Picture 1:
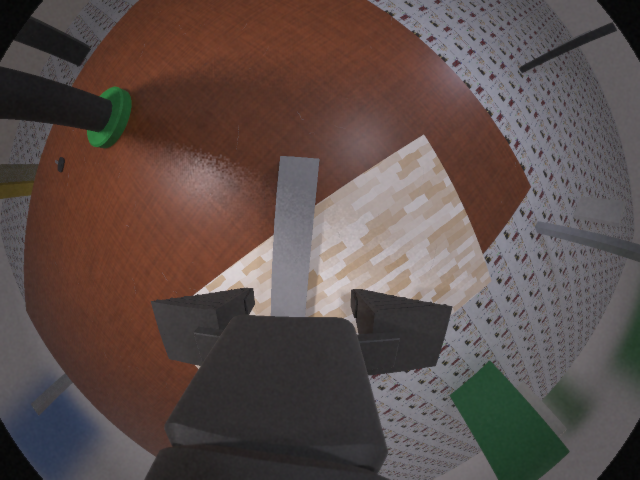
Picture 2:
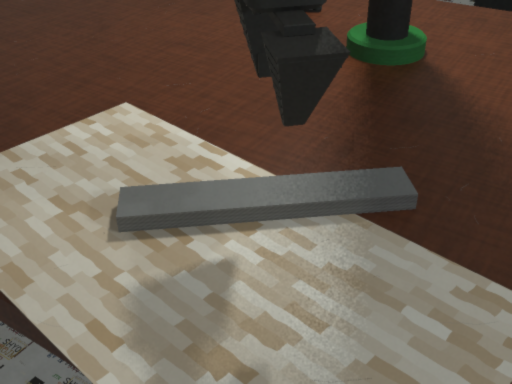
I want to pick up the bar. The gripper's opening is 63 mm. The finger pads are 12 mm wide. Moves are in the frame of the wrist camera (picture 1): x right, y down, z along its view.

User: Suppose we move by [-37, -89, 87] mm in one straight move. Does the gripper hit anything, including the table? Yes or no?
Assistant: Yes

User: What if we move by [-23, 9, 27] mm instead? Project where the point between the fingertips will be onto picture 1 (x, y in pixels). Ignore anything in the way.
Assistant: [275, 298]

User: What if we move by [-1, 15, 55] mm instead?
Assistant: [305, 298]
